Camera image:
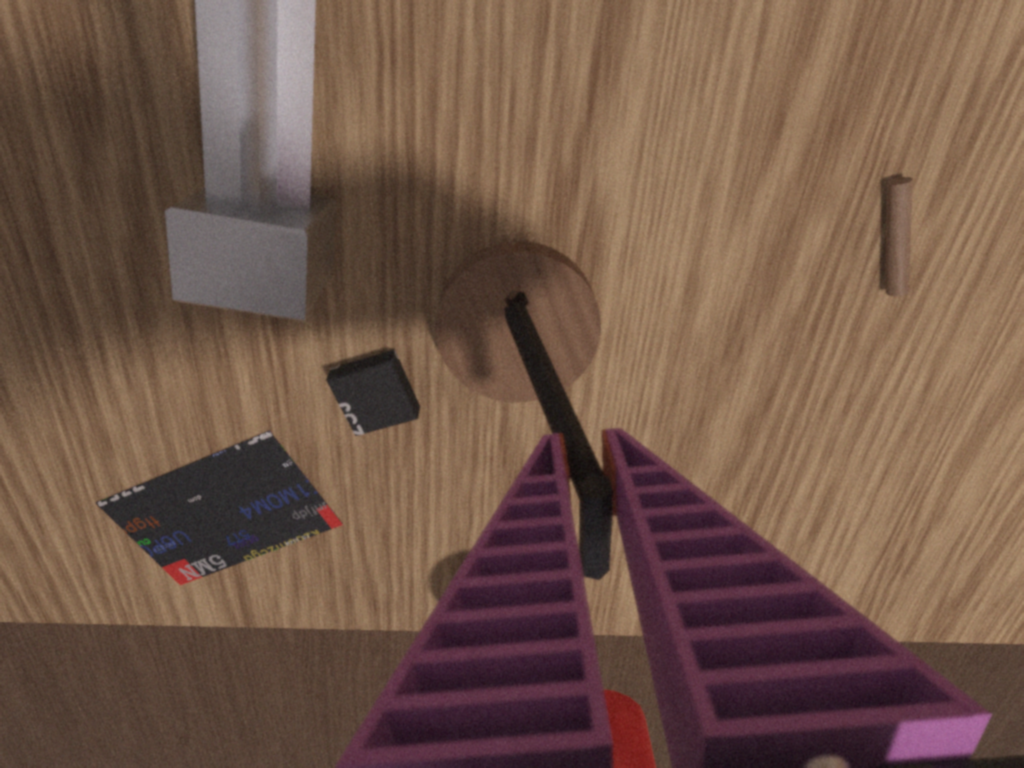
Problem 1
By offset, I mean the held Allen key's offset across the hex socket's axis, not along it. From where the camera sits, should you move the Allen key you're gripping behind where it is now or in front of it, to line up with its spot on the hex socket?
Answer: Behind
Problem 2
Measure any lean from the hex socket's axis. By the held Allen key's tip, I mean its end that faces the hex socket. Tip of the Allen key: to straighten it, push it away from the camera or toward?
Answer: Away
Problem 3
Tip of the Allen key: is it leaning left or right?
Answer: Left.
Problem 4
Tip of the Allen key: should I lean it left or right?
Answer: Right.
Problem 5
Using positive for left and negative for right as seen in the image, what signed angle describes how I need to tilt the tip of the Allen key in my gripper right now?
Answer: -11°
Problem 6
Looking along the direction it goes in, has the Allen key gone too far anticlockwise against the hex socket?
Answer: No
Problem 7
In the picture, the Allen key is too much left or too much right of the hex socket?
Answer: Too much left
